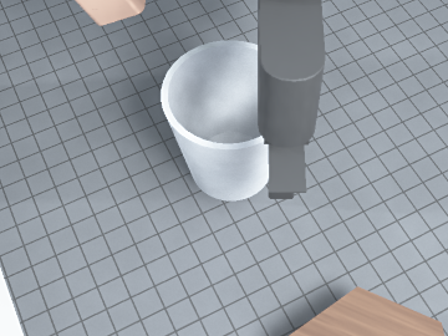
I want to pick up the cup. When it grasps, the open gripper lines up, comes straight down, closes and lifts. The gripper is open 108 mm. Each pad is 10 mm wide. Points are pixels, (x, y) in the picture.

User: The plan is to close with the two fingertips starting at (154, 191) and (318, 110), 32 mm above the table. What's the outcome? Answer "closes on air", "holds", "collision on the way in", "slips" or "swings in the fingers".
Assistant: holds
